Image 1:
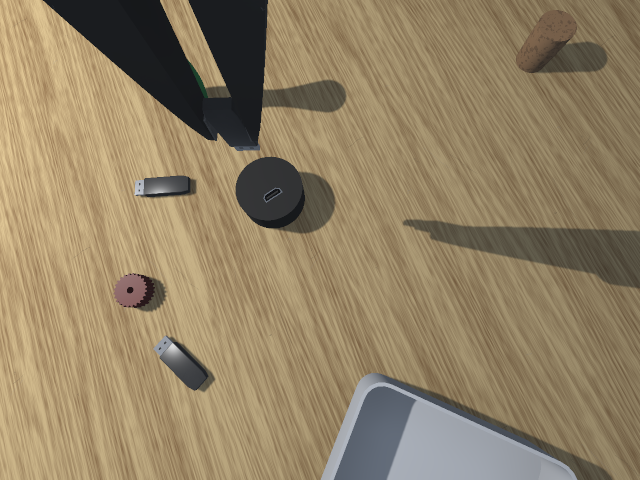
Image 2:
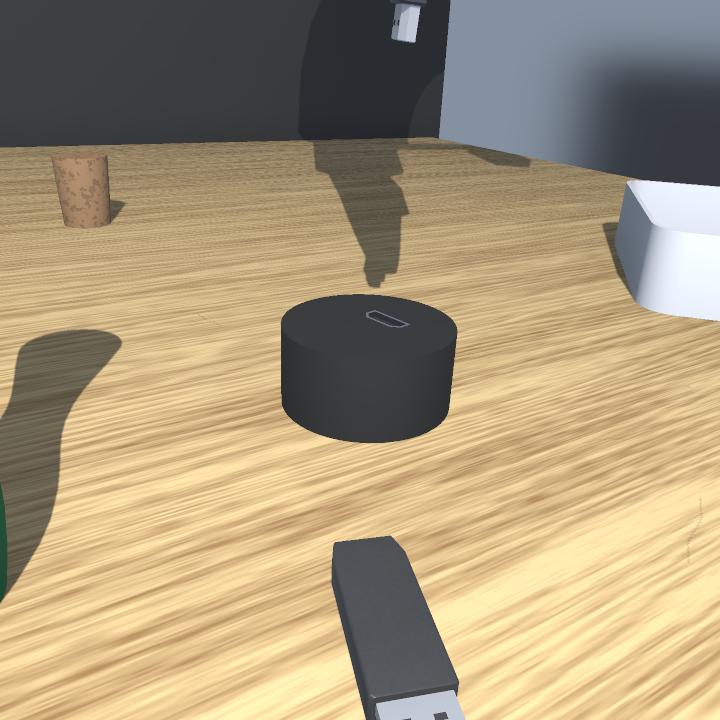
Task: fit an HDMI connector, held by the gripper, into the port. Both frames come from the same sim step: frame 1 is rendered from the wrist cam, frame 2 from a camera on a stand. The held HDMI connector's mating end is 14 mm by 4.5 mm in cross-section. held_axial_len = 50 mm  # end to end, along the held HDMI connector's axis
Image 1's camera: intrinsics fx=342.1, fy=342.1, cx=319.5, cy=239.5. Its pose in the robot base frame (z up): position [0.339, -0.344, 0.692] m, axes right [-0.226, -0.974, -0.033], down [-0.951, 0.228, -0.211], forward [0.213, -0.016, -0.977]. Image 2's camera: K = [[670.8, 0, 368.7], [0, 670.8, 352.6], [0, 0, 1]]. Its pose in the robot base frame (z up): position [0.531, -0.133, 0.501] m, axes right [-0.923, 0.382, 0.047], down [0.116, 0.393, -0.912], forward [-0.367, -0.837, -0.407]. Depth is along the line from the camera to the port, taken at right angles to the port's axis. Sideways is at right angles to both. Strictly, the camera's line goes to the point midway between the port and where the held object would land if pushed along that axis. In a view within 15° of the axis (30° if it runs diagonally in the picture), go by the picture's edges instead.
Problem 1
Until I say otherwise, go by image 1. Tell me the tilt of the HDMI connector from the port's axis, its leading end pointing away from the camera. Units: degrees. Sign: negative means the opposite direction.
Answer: 3

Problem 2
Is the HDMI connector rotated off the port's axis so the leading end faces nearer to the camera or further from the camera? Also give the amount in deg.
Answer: Further, 3 degrees

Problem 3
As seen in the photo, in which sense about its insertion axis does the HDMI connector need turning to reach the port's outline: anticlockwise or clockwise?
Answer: anticlockwise

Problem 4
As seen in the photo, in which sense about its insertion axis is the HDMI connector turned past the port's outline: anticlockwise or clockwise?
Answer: clockwise

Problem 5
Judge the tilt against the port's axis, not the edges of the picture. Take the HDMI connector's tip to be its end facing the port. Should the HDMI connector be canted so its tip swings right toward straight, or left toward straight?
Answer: Left

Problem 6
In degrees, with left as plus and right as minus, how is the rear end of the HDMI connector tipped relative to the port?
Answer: +5°

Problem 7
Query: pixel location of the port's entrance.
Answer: (272, 194)

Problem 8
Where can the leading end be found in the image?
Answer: (248, 147)

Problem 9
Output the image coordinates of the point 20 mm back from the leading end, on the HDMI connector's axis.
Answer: (237, 132)

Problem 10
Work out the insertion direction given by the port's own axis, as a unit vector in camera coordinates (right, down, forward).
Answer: [0.03, 0.21, 0.98]

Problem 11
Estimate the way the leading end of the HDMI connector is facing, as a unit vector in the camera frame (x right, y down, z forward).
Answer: [0.08, 0.13, 0.99]

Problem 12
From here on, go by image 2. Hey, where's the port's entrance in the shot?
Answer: (385, 319)

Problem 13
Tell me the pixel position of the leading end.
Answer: (402, 40)

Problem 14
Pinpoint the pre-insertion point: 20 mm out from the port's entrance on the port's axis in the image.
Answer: (388, 260)

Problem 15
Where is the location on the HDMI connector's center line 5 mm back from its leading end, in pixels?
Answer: (404, 20)

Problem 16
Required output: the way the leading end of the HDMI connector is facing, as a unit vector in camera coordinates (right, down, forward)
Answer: [-0.13, 0.89, 0.44]

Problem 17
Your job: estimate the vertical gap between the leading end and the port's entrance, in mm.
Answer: 82.5 mm

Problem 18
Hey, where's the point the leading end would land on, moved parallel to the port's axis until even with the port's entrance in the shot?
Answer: (385, 319)

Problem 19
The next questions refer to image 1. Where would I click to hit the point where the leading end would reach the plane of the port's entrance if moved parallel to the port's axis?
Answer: (272, 194)
